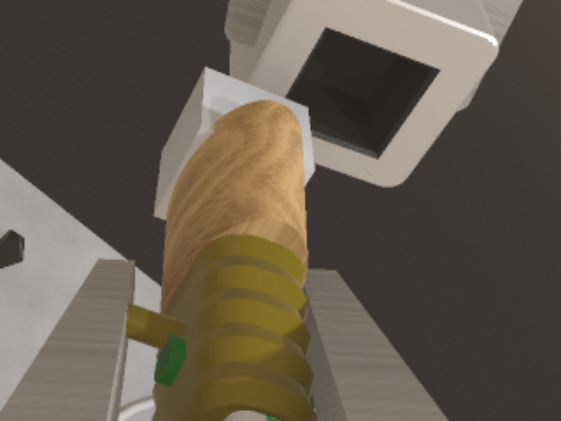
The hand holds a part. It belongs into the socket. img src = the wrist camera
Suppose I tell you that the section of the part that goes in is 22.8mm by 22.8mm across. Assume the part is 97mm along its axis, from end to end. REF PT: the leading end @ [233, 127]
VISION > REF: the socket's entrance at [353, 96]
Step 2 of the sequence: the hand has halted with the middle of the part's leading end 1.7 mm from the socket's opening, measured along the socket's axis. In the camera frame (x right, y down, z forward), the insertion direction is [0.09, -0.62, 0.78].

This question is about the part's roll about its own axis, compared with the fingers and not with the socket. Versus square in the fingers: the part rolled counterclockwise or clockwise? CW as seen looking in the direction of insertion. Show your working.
Across its leading end, its midline runs from [185, 108] to [280, 145]
Square in the fingers, that would run from [181, 124] to [285, 130]
So it's rolled about 21° clockwise
Answer: Clockwise
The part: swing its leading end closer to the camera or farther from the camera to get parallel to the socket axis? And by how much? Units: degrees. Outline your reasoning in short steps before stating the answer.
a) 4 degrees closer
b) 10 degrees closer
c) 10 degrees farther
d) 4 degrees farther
If it were straight, the part would be seen about 37° from end-on
It's seen about 33° from end-on
Its tail end leans 37 - 33 = 4° closer to the camera, so its leading end points farther from the camera
Answer: a
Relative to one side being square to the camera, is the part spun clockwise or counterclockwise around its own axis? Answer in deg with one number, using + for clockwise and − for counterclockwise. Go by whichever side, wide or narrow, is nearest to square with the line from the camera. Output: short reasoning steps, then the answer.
Across its leading end, its midline runs from [185, 108] to [280, 145]
Square to the camera, that would run from [181, 126] to [285, 128]
So it's rolled about 24° clockwise
Answer: +24
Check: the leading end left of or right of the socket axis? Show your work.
Leading end at [233, 127], socket at [353, 96]
Gap along the axis ≈ 1.7 mm
Pushed straight in, it lands at [233, 122]
Its miss has a component of 121.1 px left
Scale that way ≈ 4.91 px/mm
Offset = 121.1 / 4.91 = 24.7 mm
Answer: Left
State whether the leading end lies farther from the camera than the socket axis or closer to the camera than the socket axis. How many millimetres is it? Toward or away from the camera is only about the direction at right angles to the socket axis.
4.7 mm farther
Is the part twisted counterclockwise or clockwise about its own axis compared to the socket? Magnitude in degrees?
1 degree clockwise
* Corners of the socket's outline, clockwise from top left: [327, 32], [434, 71], [376, 155], [276, 119]
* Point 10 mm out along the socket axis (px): [357, 126]
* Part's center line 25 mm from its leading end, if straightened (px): [231, 208]
